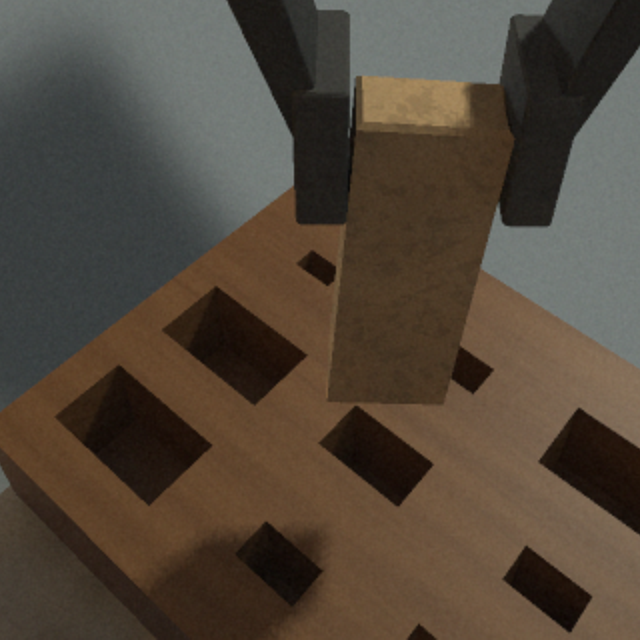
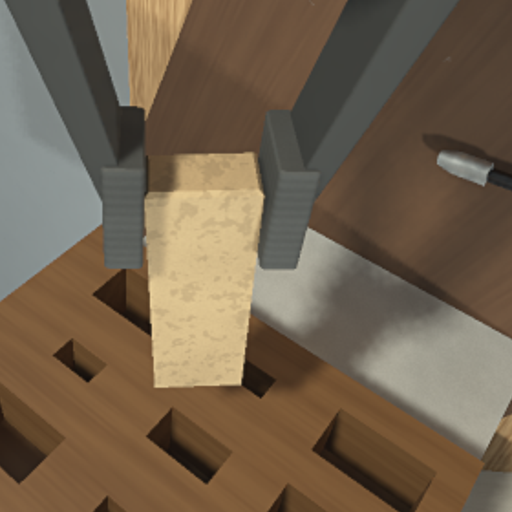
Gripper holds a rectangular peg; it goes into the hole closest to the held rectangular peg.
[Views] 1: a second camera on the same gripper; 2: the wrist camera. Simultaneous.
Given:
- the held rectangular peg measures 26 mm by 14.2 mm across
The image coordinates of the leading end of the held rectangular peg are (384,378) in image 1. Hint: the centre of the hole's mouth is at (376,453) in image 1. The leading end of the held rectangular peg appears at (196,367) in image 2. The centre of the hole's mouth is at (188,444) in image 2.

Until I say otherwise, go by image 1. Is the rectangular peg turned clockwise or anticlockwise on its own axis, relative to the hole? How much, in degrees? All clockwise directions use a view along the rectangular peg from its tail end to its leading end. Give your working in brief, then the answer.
Across its leading end, its midline runs from (331,377) to (436,380)
Matched to the hole, that would run from (344,348) to (425,410)
So it's rolled about 41° anticlockwise
So: 41 degrees anticlockwise
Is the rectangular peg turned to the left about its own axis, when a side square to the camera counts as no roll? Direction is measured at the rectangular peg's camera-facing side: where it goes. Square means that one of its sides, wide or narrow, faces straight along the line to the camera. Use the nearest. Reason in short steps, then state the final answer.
Across its leading end, its midline runs from (331,377) to (436,380)
Square to the camera, that would run from (332,369) to (435,388)
So it's rolled about 11° to the right
So: no
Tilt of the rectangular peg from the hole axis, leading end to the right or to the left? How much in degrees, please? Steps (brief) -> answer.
Leading end at (384,378)
50 mm back along its center line: (411,229)
If it were straight, that would be at (397,234)
The difference has a component of 13.6 px to the right
At about 5.27 px/mm, that's 13.6 / 5.27 = 2.6 mm
Its tail end leans asin(2.6 / 50) = 3° that way, so its leading end points to the left
So: 3 degrees left
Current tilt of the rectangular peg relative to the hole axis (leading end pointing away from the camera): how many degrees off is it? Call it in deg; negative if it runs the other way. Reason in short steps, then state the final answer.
If it were straight, the rectangular peg would be seen about 32° from end-on
It's seen about 34° from end-on
Its tail end leans 34 - 32 = 2° further from the camera, so its leading end points nearer to the camera
So: -2
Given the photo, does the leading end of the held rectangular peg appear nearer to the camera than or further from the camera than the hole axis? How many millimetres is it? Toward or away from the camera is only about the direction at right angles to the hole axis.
3.8 mm nearer
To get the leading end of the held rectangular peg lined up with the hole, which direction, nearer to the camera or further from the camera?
further
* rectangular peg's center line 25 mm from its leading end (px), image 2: (198,320)
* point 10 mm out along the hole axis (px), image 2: (190,430)
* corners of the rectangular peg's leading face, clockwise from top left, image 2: (157,352), (233,349), (237,383), (158,386)
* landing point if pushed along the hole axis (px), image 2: (188,434)
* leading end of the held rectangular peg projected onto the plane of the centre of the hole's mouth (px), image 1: (376,467)
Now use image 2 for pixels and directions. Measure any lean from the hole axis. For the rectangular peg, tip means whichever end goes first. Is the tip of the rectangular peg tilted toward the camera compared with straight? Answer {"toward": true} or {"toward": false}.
{"toward": false}
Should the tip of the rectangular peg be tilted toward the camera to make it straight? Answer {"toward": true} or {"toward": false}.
{"toward": true}
